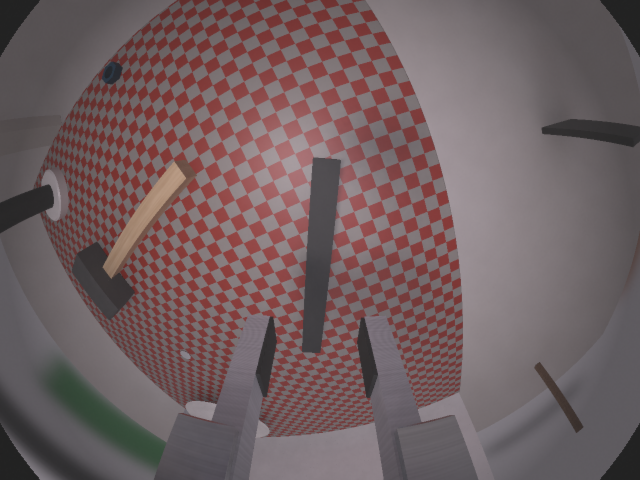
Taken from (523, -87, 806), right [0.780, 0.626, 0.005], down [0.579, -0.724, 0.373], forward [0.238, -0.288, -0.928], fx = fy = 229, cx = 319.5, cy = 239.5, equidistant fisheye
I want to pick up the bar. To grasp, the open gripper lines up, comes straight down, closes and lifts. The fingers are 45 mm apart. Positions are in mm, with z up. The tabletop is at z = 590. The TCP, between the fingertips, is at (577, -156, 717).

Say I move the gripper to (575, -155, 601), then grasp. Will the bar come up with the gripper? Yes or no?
Yes
